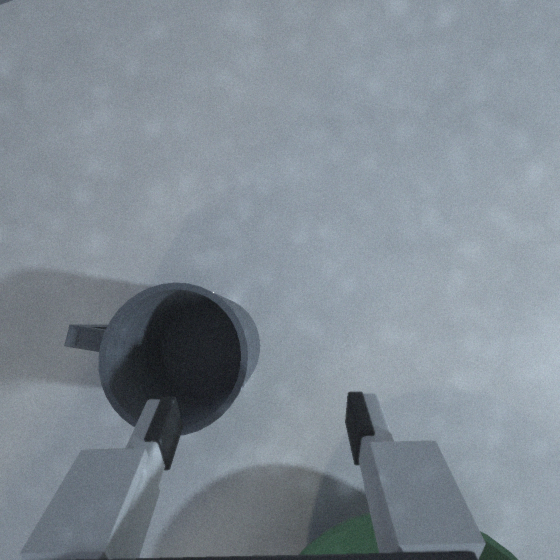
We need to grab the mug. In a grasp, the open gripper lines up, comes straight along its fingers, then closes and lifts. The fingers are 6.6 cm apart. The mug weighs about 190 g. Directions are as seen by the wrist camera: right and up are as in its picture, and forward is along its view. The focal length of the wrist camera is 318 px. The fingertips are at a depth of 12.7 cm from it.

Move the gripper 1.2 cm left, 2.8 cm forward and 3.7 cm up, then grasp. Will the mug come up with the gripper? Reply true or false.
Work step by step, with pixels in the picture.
Open fingertips: (173, 311) and (309, 307)
Their height above the table: 8.6 cm
Way in: clear.
Between the pads: nothing. They close 0.5 cm short of it.
Answer: false

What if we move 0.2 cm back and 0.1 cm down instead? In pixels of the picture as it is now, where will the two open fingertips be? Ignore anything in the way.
(178, 416) and (347, 412)

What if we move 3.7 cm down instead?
(180, 504) and (345, 500)

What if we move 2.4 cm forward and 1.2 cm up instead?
(195, 365) and (335, 361)
